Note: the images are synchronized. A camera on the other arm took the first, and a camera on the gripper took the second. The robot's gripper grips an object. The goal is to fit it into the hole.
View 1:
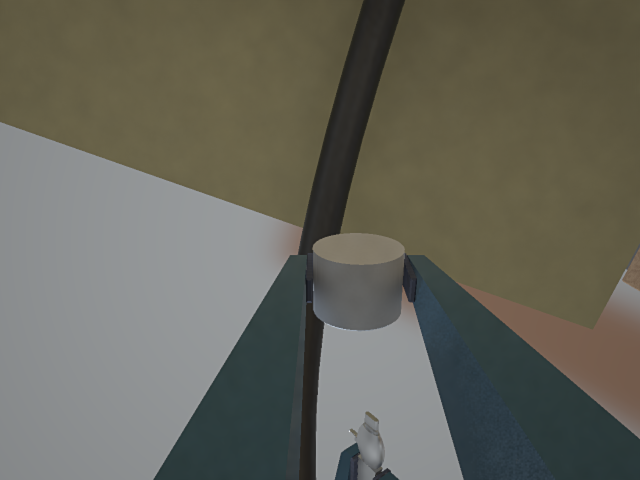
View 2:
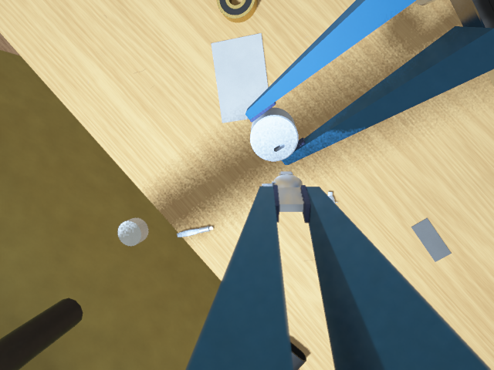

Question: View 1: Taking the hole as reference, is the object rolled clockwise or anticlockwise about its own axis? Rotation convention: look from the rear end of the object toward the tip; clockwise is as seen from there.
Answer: clockwise

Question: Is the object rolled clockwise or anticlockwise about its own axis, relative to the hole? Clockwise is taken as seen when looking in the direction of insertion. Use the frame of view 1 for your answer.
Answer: clockwise

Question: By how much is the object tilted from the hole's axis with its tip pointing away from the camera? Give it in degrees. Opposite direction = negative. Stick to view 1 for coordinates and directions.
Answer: 0

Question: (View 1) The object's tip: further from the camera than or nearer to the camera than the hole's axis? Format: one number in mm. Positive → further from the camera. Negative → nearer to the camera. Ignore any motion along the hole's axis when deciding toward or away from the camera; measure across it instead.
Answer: -1.2

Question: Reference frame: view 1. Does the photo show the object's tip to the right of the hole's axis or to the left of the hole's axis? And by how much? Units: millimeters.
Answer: right, 0.3 mm
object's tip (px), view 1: (371, 416)
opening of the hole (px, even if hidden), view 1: (375, 308)
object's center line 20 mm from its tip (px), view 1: (369, 467)
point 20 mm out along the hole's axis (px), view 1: (372, 368)
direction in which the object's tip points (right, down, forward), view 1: [-0.01, -0.94, -0.33]
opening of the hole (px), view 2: (279, 147)
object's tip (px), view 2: (285, 173)
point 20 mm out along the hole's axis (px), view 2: (281, 161)
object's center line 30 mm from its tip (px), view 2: (291, 206)
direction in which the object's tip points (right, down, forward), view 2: [0.04, -0.41, 0.91]
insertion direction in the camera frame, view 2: [0.04, -0.41, 0.91]
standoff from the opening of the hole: 36.5 mm
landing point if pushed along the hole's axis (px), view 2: (281, 146)
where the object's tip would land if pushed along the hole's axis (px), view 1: (375, 310)

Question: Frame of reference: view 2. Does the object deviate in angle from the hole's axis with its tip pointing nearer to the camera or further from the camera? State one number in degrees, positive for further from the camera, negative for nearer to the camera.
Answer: 0
